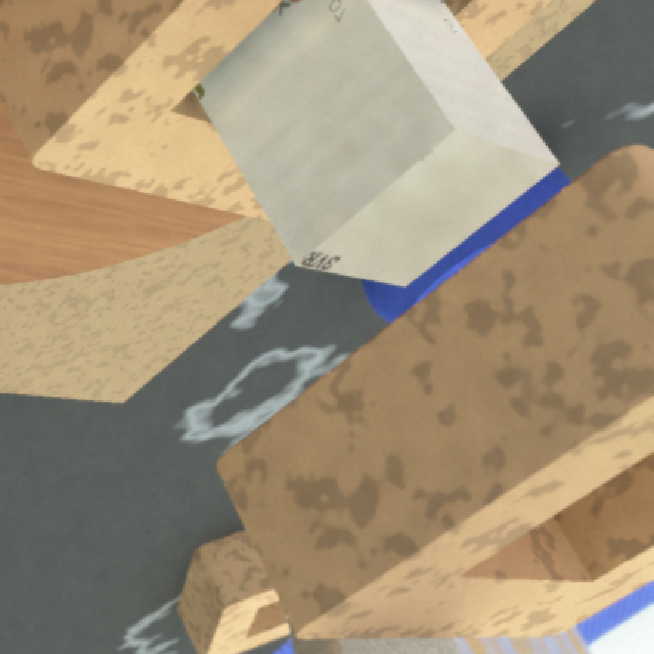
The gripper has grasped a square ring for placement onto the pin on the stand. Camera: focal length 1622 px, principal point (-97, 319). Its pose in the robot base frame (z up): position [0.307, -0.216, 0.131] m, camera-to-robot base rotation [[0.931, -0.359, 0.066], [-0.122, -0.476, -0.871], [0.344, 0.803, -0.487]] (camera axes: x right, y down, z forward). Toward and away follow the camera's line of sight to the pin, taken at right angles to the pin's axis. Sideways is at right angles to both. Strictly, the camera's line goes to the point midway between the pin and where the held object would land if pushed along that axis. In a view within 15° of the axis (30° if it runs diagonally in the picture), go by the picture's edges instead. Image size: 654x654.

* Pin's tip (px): (428, 214)
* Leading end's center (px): (536, 348)
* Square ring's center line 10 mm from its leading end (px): (593, 438)
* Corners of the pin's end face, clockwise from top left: (295, 265), (455, 129), (559, 164), (405, 287)
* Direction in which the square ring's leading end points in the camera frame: [-0.31, -0.80, 0.51]
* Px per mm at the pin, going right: 11.0
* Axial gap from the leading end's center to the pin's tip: 15.3 mm
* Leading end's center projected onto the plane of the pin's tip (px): (452, 220)
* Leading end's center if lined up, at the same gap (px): (513, 344)
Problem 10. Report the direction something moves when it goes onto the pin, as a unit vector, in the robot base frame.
[0.00, 0.00, -1.00]
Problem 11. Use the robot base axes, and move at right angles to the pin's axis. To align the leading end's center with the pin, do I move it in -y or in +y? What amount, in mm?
3.2 mm +y
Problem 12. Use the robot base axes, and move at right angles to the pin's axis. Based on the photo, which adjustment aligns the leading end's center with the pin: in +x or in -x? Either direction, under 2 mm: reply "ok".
-x
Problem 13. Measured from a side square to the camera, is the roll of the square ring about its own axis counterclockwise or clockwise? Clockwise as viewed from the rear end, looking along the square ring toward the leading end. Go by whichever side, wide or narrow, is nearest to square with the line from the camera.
Counterclockwise
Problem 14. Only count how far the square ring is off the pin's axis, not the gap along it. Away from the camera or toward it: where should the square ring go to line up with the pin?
Toward it
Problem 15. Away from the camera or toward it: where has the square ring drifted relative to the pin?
Away from it
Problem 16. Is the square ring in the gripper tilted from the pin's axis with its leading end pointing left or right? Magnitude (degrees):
1 degree right
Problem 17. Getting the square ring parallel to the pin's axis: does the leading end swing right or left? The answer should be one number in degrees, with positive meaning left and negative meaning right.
1
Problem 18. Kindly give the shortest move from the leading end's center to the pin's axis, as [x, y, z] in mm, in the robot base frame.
[-3.2, 3.2, 0.0]
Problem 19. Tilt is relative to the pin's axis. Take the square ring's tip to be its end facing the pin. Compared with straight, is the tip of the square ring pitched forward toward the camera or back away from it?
The tip is pitched back away from the camera.
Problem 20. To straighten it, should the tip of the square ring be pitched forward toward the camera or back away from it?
The tip should be pitched forward toward the camera.
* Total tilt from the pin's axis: 3 degrees
